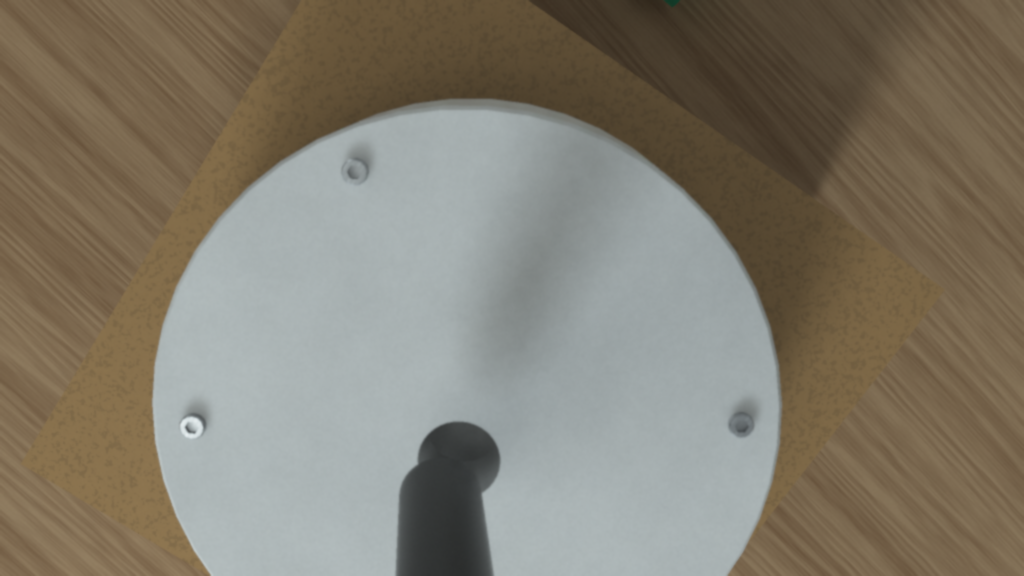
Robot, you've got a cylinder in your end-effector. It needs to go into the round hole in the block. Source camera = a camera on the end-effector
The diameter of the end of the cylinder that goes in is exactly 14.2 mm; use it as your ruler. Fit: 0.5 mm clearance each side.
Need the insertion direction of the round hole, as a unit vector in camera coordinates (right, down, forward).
[0.01, -0.21, 0.98]

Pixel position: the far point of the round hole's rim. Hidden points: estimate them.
x=452, y=498

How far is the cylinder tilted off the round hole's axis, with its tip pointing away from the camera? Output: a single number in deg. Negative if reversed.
+1

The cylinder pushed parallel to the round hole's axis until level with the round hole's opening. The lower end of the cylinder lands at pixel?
x=444, y=467

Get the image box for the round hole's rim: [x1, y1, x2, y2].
[417, 421, 500, 499]

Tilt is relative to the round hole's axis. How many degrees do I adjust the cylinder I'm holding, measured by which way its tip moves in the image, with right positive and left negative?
5°

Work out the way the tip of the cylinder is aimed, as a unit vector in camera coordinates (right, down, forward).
[-0.09, -0.20, 0.97]

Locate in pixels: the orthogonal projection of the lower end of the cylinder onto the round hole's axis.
x=455, y=484

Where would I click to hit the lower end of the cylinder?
x=440, y=491

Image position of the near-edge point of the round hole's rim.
x=465, y=421

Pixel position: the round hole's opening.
x=458, y=460

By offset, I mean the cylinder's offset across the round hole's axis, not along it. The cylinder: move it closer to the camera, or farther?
Closer

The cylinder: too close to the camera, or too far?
Too far
